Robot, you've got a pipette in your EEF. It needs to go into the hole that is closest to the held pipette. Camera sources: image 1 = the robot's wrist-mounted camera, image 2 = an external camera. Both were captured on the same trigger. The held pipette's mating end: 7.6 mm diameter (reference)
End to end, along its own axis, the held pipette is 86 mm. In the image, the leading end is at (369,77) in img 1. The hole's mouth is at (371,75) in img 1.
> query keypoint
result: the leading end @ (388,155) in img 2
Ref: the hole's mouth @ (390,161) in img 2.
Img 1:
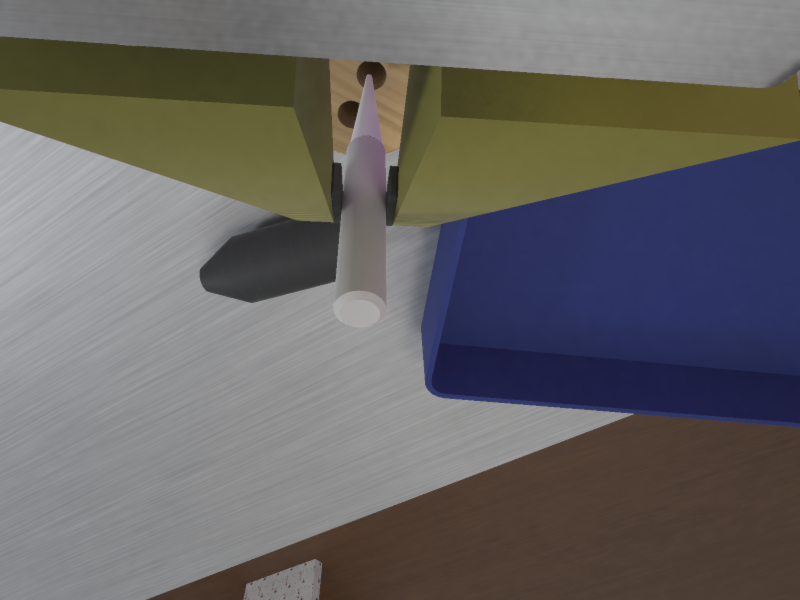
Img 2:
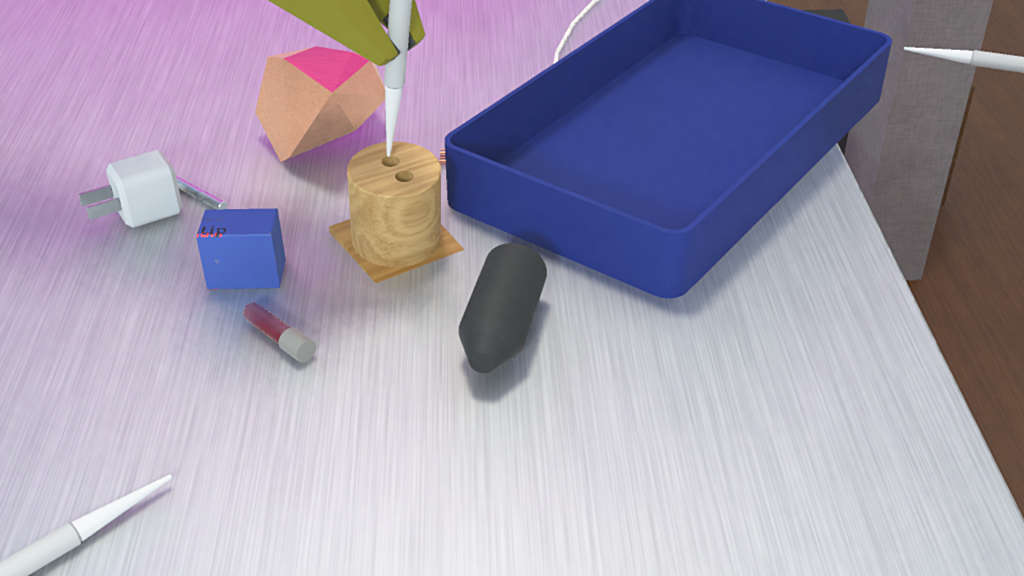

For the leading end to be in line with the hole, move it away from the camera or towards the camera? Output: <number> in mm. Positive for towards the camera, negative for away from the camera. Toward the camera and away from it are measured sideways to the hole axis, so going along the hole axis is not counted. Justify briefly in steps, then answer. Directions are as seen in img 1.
Img 1: leading end at (369,77), hole at (371,75)
Img 2: leading end at (388,155), hole at (390,161)
Let g be the gap along the axis, d the offset away from img 1's camera, and s the offset to the right in img 1
s ≈ -0.5 mm
In img 1 it looks 0.6 mm out along the axis: 0.34 g + 0.94 d = 0.6
In img 2 it looks 2.6 mm out along the axis: 0.81 g - 0.43 d + 0.41 s = 2.6
Solving: g = 3.2 mm, d = -0.5 mm
So: -0.5
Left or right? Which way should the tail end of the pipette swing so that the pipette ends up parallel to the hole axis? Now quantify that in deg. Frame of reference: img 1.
3 degrees left
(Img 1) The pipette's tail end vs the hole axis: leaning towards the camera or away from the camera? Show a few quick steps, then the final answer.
If it were straight, the pipette would be seen about 20° from end-on
It's seen about 24° from end-on
Its tail end leans 24 - 20 = 4° away from the camera, so its leading end points towards the camera
So: away
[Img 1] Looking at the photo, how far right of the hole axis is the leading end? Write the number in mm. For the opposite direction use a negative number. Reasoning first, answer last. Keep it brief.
Leading end at (369,77), hole at (371,75)
Gap along the axis ≈ 3.2 mm
Pushed straight in, it lands at (369,72)
Its miss has a component of 1.9 px left
Scale that way ≈ 3.75 px/mm
Offset = 1.9 / 3.75 = 0.5 mm
So: -0.5
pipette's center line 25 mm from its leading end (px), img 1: (367,124)
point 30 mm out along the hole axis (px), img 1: (363,122)
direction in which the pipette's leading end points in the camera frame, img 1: [-0.02, -0.71, 0.70]
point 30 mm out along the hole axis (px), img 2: (388,103)
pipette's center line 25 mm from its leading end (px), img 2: (392,107)
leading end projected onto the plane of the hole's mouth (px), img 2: (388,161)
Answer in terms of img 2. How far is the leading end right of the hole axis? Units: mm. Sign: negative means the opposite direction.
-0.7
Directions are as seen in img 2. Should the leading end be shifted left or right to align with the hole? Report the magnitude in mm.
0.7 mm right
